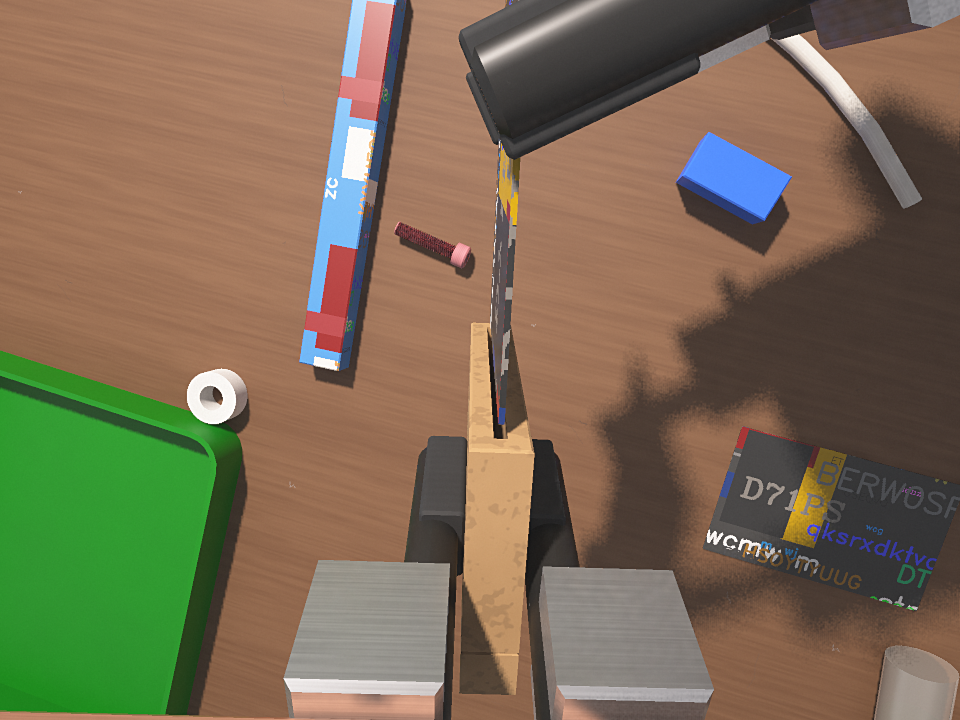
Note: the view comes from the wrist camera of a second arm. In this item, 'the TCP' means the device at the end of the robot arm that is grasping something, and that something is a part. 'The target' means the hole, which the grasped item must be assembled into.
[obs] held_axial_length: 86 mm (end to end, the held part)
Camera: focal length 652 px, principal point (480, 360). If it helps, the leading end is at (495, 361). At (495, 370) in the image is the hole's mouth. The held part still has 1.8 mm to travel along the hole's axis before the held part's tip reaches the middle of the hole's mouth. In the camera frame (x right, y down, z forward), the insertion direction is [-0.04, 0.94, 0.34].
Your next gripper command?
It's lined up and straight, so push it straight in.
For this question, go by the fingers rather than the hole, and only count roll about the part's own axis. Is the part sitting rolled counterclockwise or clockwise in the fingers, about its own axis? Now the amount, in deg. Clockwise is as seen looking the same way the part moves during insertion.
0°
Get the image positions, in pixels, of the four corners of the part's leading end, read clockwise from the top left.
(490, 321), (494, 321), (504, 421), (497, 421)
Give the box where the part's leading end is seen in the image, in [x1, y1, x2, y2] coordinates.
[490, 321, 504, 421]
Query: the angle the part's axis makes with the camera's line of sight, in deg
70°
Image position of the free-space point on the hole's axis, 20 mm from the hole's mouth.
(500, 262)
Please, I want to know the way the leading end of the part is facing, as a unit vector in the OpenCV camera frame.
[-0.04, 0.94, 0.34]
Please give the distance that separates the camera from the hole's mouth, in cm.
12.0 cm
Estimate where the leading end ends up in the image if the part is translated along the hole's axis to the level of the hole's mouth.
(495, 370)
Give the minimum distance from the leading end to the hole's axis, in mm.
0.0 mm
